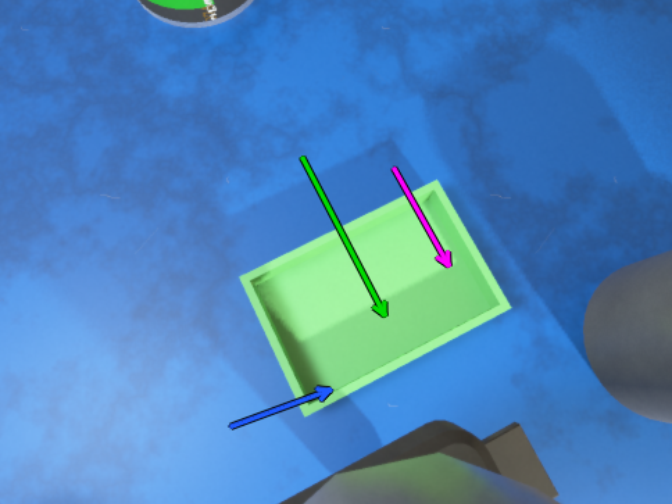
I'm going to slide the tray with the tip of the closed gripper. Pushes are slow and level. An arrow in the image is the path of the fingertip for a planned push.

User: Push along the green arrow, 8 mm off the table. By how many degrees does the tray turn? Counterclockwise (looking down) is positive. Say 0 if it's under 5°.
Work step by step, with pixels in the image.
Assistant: The push goes from (302, 158) to (384, 314).
In the image, it goes mostly down.
The center of mass is at (372, 295).
The push's line passes through the center of mass.
Pushing down, through the center of mass, slides it with almost no turn.
Answer: 0
